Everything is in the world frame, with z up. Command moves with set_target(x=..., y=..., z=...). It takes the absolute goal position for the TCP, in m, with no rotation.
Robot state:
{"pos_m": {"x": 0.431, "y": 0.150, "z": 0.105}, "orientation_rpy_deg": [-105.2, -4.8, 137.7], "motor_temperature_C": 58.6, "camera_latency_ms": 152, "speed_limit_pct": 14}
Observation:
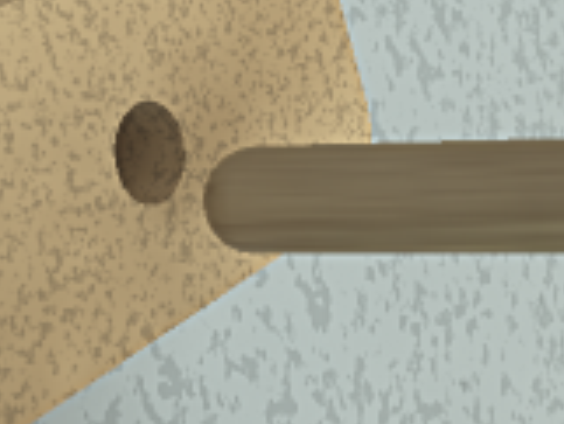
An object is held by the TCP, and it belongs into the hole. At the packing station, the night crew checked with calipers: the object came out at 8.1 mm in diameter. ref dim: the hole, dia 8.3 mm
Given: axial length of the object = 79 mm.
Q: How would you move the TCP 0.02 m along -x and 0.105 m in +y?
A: set_target(x=0.411, y=0.255, z=0.105)

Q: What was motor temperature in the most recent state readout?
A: 58.6 C
